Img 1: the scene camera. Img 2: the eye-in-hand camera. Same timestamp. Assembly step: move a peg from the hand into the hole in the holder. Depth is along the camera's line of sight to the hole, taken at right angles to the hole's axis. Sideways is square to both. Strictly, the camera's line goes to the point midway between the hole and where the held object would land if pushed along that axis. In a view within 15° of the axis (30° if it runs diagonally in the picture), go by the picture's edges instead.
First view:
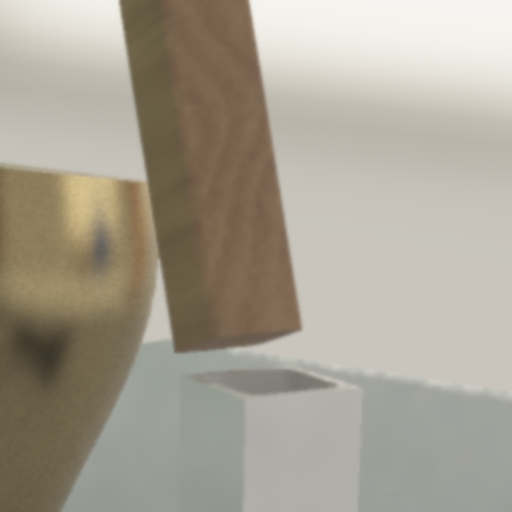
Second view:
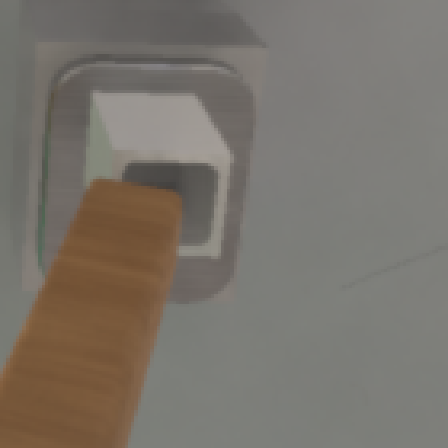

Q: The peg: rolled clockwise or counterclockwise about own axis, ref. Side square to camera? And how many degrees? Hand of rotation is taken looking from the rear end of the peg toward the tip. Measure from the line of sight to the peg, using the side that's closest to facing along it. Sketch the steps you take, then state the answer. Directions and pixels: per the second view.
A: Across its tip, its midline runs from (85, 216) to (179, 234)
Square to the camera, that would run from (87, 208) to (177, 242)
So it's rolled about 12° counterclockwise
=> Counterclockwise, 12°
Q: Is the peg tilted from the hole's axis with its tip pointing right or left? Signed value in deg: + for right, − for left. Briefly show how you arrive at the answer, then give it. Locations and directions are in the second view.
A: Tip at (132, 225)
50 mm back along its center line: (83, 360)
If it were straight, that would be at (184, 370)
The difference has a component of 91.1 px left
At about 6.12 px/mm, that's 91.1 / 6.12 = 14.9 mm
Its rear end leans asin(14.9 / 50) = 17° that way, so its tip points right
=> +17
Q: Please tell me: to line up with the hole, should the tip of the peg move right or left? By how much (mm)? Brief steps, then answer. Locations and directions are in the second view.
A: Tip at (132, 225), hole at (167, 204)
Gap along the axis ≈ 6.0 mm
Pushed straight in, it lands at (127, 211)
Its miss has a component of 39.9 px left
Scale that way ≈ 4.88 px/mm
Offset = 39.9 / 4.88 = 8.2 mm
=> Right, 8.2 mm
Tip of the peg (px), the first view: (237, 341)
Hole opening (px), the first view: (269, 381)
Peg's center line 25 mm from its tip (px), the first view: (216, 204)
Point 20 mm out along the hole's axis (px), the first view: (272, 268)
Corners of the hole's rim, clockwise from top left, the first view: (195, 375), (287, 367), (345, 386), (250, 396)
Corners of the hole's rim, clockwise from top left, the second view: (123, 160), (220, 164), (210, 247), (115, 243)
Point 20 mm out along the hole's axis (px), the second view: (187, 251)
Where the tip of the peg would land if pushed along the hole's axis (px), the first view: (237, 374)
